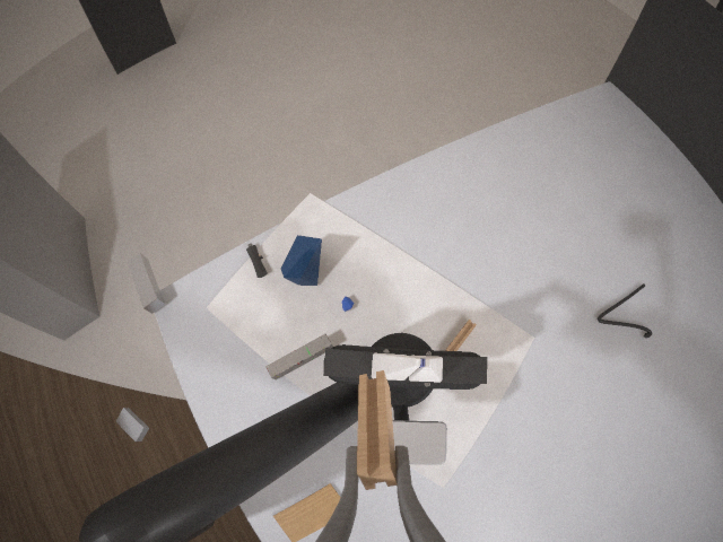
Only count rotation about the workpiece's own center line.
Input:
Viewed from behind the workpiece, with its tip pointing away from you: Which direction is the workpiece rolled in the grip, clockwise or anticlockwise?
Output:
anticlockwise

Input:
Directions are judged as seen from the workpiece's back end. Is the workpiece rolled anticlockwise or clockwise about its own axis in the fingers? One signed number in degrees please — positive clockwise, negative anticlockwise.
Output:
-15

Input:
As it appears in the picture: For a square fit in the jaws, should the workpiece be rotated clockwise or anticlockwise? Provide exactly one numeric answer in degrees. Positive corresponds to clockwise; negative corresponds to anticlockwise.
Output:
+15
